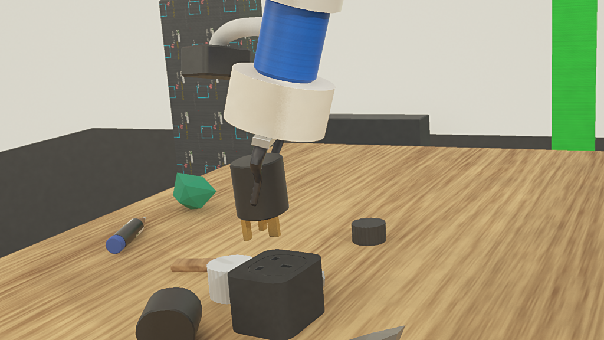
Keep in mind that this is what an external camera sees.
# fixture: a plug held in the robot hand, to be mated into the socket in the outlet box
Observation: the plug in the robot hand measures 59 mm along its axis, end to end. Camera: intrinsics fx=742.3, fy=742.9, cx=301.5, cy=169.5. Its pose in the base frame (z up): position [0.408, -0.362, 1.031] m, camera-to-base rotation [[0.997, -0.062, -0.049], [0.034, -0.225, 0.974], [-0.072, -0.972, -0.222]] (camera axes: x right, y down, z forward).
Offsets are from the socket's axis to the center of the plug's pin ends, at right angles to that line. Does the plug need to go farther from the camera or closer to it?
Closer to the camera, by 5 mm.

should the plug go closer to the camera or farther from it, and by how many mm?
closer to the camera, 5 mm

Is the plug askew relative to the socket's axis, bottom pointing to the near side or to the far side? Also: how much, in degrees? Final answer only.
far side, 1 degree

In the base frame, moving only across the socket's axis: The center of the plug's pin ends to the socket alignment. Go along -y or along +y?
-y

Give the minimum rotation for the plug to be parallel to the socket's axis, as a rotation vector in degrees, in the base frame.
[-2, 2, 0]

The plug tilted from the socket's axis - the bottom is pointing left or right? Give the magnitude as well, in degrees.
right, 3 degrees

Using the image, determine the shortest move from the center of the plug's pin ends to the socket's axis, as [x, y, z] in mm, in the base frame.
[7.1, -4.0, 0.0]
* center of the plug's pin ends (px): (266, 235)
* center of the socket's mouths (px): (277, 264)
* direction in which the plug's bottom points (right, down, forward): [0.11, 0.96, 0.25]
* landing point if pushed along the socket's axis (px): (268, 263)
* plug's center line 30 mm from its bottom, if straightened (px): (263, 197)
